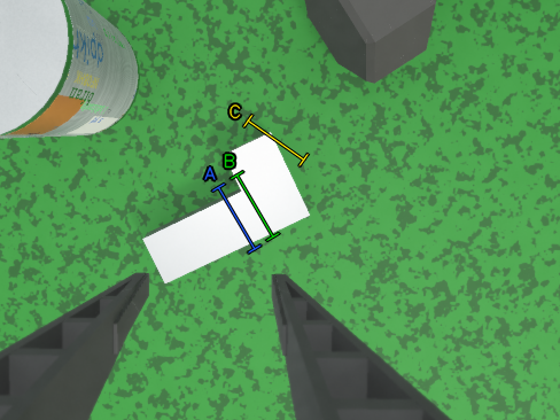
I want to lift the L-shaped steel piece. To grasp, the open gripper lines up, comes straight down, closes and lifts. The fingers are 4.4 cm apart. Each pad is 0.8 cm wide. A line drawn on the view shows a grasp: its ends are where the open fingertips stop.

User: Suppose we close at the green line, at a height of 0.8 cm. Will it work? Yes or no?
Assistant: No
